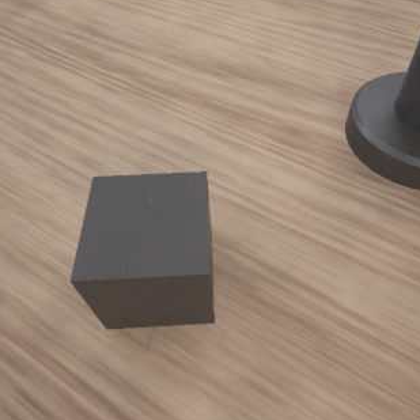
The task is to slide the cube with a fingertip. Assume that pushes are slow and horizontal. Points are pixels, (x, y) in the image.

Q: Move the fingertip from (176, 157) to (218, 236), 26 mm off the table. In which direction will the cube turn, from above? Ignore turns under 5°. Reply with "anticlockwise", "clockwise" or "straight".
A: clockwise

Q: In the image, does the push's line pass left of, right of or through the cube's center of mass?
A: Right of it

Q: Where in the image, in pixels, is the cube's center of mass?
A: (155, 252)

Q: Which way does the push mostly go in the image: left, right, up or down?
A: down
